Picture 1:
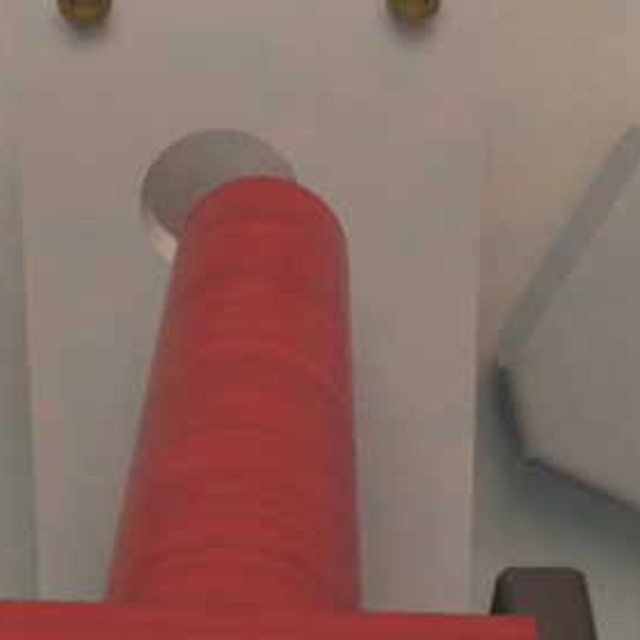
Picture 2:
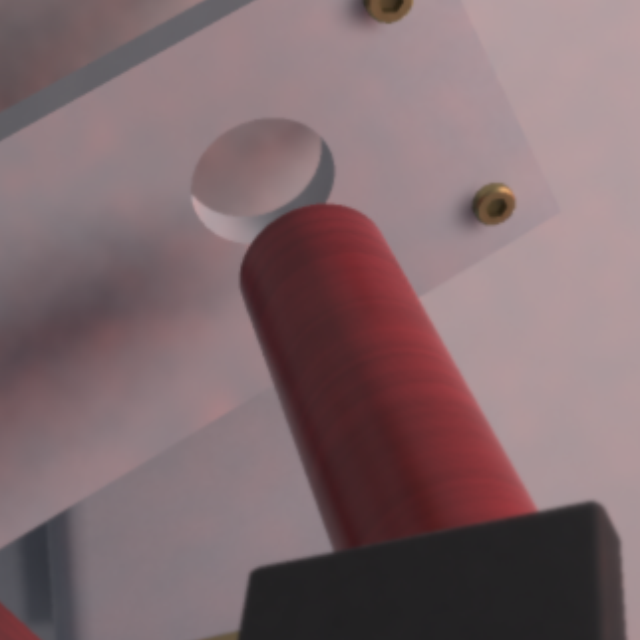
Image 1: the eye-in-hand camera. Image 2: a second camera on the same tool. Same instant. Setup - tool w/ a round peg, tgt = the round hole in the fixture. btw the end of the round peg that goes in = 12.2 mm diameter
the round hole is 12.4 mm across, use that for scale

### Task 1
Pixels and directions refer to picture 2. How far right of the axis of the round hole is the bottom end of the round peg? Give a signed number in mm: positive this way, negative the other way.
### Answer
0.7
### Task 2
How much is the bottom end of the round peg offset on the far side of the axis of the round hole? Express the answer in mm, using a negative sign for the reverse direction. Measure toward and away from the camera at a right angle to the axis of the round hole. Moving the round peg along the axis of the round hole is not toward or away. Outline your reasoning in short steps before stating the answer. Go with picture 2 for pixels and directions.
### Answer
Picture 2: tip at x=315, y=270, round hole at x=264, y=182
Picture 1: tip at x=262, y=256, round hole at x=220, y=204
Let g be the gap along the axis, d the offset away from picture 2's camera, and s the offset to the right in picture 2
s ≈ 0.7 mm
In picture 2 it looks 8.2 mm out along the axis: 0.54 g + 0.84 d = 8.2
In picture 1 it looks 3.1 mm across the axis (right is positive): 1.0 d + 0.06 s = 3.1
Solving: g = 10.4 mm, d = 3.1 mm
Answer: 3.1
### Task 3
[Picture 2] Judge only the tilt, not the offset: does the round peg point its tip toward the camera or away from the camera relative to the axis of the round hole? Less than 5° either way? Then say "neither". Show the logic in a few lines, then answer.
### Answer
Tip at x=315, y=270
20 mm back along its center line: x=384, y=421
If it were straight, that would be at x=390, y=430
The difference has a component of 9.7 px toward the camera
At about 10.62 px/mm, that's 9.7 / 10.62 = 0.9 mm
Its tail end leans asin(0.9 / 20) = 3° that way, so its tip points away from the camera
Answer: neither
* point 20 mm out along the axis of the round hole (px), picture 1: x=215, y=324
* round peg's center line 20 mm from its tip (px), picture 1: x=249, y=400
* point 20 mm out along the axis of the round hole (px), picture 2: x=326, y=316
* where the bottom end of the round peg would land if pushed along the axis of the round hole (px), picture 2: x=284, y=205
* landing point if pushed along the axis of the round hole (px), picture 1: x=260, y=199
